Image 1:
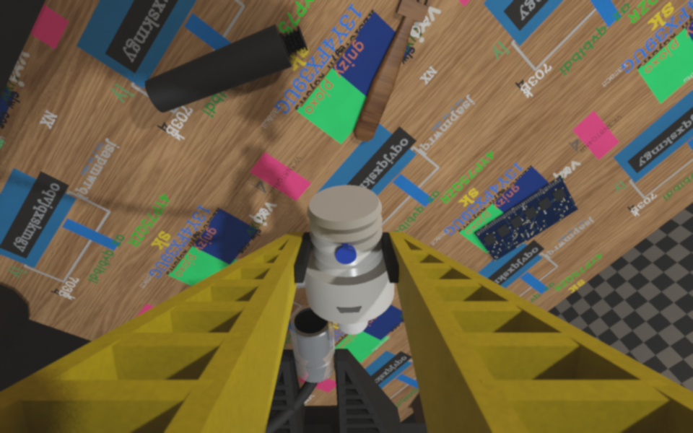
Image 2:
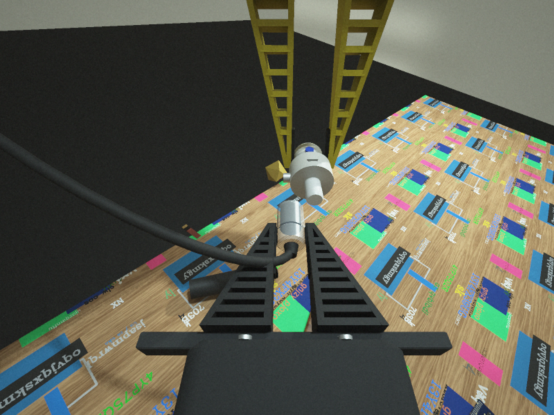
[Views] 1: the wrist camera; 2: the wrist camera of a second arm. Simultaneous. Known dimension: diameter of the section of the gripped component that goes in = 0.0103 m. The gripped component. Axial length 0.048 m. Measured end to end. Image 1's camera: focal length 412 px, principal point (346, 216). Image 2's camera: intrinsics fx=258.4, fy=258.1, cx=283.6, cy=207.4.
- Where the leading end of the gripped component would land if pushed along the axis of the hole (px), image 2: (315, 203)
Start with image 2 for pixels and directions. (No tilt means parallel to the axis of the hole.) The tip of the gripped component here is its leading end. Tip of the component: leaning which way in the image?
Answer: Right
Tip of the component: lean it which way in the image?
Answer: Left
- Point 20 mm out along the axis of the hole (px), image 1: (306, 277)
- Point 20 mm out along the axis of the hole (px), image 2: (289, 186)
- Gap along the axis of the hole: 3 mm
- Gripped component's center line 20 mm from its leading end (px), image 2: (311, 178)
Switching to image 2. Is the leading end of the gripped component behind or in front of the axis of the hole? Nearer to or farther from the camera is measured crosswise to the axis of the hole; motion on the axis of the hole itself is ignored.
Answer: In front
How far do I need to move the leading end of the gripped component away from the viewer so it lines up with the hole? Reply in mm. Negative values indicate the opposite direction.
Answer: 3
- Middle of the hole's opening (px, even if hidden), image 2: (290, 208)
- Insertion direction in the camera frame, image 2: [0.00, 0.73, -0.68]
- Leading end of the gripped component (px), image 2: (314, 200)
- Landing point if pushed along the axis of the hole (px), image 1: (352, 329)
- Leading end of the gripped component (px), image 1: (352, 324)
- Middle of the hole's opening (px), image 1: (311, 320)
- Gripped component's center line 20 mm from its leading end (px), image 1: (349, 278)
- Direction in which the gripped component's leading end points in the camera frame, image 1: [0.06, 0.84, 0.55]
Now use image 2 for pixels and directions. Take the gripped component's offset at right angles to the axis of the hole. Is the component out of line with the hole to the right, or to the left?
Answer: right
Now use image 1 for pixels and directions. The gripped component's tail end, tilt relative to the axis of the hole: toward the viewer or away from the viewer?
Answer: Away
